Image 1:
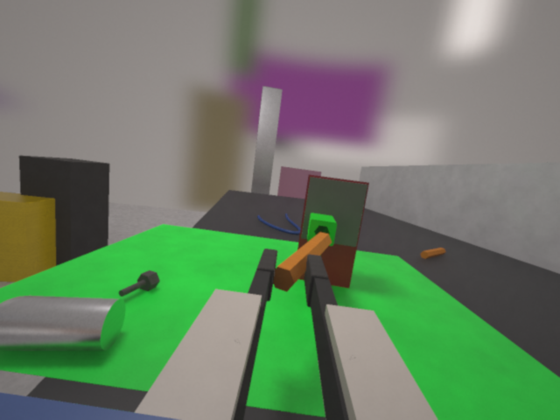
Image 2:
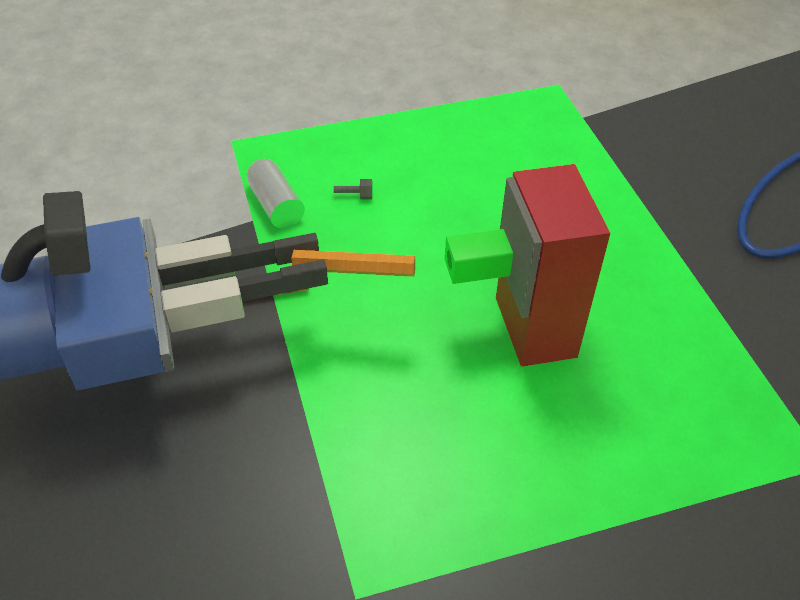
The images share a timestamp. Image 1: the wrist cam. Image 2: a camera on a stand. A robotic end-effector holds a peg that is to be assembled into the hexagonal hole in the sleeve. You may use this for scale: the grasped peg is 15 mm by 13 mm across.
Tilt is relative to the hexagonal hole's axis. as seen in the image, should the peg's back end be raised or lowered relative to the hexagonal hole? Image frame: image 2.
it should be lowered.
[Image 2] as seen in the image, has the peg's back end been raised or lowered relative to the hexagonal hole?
it's been raised.
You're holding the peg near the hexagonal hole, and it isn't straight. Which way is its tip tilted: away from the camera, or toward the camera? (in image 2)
toward
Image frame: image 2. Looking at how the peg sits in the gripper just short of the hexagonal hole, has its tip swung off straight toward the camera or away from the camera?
Its tip has swung 15.1° toward the camera.
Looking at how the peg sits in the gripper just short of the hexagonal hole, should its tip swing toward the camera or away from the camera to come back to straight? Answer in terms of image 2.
Its tip should swing 15.1° away from the camera.
